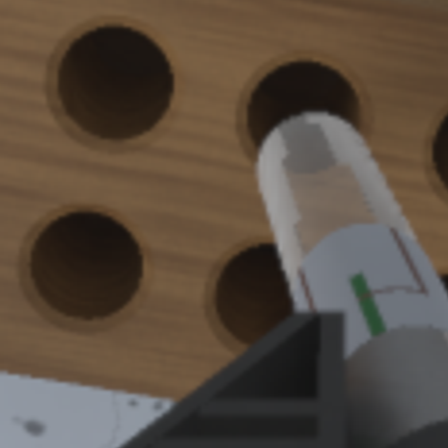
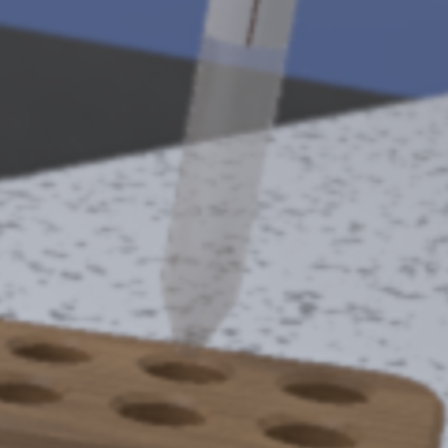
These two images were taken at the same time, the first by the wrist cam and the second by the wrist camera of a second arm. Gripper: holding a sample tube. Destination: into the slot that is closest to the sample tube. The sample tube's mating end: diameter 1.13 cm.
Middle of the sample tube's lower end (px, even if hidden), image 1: (303, 143)
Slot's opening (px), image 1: (304, 119)
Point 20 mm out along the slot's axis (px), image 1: (310, 159)
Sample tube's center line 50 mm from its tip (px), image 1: (370, 304)
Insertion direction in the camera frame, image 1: [-0.04, -0.28, 0.96]
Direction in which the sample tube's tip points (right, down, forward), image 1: [-0.12, -0.33, 0.94]
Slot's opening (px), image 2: (186, 367)
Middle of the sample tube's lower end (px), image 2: (187, 354)
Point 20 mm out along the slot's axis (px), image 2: (199, 234)
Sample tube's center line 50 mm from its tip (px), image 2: (250, 14)
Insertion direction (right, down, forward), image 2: [-0.05, 0.96, 0.26]
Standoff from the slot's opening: 3 mm
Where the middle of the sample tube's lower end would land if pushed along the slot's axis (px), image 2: (185, 371)
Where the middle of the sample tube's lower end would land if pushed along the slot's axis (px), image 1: (302, 138)
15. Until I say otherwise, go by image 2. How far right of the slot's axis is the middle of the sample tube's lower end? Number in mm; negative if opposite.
0
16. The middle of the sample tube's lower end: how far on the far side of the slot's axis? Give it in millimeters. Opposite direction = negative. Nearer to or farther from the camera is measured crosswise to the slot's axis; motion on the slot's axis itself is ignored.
-2
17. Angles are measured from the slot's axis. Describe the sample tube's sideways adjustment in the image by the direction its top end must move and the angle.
Left, 5°
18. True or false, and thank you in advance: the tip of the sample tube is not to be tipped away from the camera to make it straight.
True
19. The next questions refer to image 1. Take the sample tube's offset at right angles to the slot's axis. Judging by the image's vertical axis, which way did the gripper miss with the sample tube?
Down
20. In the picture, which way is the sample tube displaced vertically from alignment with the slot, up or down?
Down
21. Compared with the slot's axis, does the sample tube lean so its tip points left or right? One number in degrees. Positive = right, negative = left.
-5
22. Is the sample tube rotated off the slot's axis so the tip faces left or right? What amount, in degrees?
Left, 5°
